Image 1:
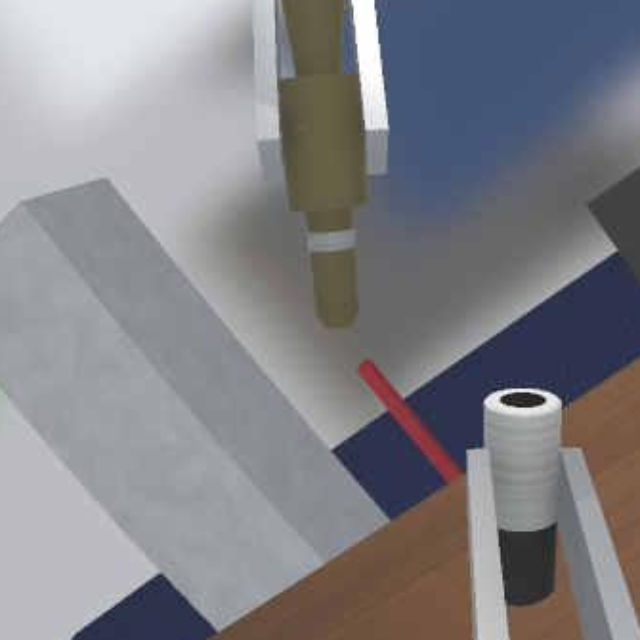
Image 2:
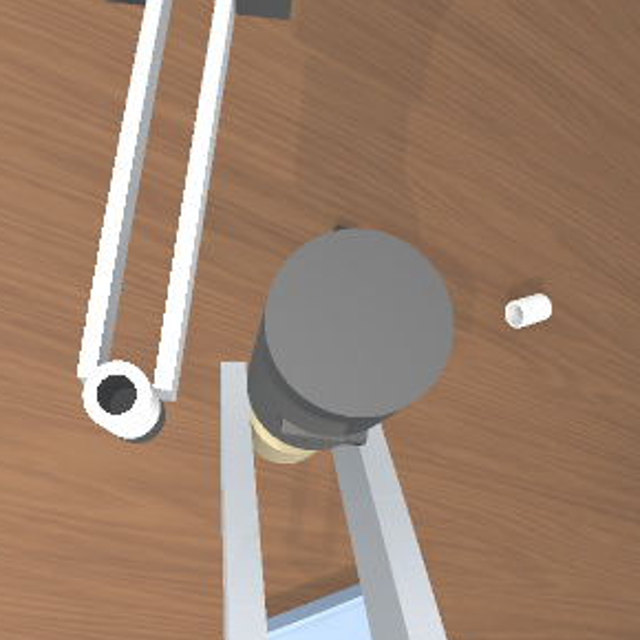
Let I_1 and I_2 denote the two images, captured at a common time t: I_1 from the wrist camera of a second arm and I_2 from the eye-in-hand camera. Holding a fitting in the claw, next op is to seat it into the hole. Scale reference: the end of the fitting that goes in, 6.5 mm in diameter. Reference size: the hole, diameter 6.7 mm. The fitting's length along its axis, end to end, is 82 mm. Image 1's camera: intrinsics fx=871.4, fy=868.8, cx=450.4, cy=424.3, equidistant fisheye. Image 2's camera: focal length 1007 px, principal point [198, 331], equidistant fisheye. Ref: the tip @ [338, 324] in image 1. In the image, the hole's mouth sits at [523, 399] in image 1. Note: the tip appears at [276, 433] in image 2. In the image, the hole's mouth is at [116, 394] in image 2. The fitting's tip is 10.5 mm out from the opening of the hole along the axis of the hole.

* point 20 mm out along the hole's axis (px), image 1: [524, 260]
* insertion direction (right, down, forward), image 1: [0.01, 0.94, 0.35]
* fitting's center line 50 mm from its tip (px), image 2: [311, 387]
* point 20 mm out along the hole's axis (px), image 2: [98, 376]
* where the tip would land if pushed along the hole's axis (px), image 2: [274, 439]
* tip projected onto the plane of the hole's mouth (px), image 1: [342, 394]
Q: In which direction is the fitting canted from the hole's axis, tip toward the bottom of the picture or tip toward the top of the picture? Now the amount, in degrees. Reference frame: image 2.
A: 0 degrees
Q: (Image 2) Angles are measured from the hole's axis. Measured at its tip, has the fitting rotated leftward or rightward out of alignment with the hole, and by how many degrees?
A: Leftward, 2°
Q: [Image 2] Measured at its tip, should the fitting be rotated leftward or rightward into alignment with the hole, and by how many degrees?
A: Rightward, 2°
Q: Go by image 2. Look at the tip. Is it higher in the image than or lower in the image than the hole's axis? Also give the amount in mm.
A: lower, 7 mm
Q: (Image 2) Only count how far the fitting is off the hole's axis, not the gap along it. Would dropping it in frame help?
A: No
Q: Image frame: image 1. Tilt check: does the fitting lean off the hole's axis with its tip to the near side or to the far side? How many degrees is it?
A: 0 degrees
